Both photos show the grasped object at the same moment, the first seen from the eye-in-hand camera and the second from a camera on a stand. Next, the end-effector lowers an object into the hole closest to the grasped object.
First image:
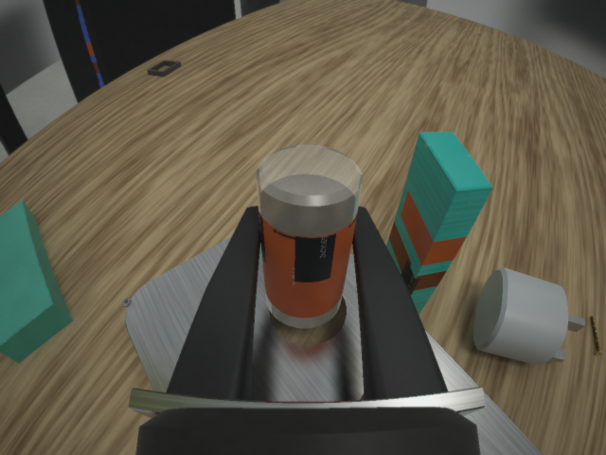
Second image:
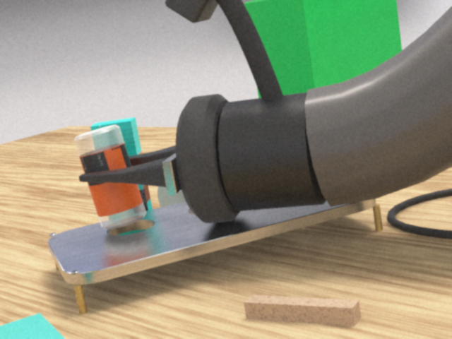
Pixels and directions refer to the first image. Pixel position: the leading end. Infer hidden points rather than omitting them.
(303, 298)
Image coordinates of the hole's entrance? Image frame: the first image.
(308, 309)
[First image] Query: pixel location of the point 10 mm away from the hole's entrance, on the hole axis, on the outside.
(308, 298)
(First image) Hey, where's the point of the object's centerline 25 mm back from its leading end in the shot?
(305, 260)
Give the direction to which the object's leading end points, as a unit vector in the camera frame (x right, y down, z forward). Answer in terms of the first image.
[-0.03, 0.73, 0.68]
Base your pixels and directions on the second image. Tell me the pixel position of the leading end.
(124, 222)
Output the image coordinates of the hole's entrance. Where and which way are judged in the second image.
(130, 227)
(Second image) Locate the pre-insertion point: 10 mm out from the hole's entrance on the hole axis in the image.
(128, 213)
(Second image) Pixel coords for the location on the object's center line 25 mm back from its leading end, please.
(113, 188)
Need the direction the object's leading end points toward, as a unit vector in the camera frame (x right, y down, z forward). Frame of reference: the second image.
[0.28, 0.95, 0.14]
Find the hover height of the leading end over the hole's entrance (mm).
4.6
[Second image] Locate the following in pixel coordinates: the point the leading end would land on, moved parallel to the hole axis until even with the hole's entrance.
(125, 228)
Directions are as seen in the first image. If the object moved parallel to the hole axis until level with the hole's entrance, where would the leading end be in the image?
(303, 303)
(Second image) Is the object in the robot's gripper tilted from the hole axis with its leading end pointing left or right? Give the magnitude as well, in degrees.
6° right
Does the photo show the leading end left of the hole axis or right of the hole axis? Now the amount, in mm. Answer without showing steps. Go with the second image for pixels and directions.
3.5 mm left
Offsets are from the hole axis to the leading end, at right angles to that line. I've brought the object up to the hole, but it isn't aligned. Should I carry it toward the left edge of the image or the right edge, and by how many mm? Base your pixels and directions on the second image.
The right edge, 3.5 mm
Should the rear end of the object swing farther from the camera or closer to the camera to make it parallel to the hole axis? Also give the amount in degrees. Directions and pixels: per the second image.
5° closer
